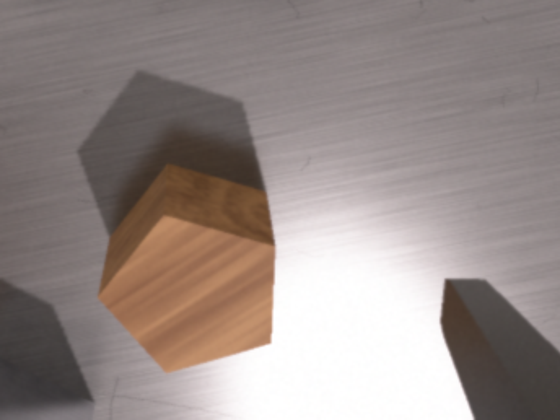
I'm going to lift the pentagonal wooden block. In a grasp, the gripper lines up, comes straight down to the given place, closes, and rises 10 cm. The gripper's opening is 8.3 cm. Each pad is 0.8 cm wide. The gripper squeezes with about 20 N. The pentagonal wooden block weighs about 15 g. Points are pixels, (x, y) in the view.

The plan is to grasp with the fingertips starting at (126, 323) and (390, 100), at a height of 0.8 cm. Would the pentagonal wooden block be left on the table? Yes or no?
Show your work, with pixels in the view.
Way in: clear.
The fingers overlap it by 1.5 cm from their tips.
Width at the pads: 3.7 cm
Once gripped, the pads press on it head-on.
Weight: about 15 g
Center of mass: (195, 265), 0.2 cm horizontally from the middle of where it's gripped
The pads can hold that.
Answer: No
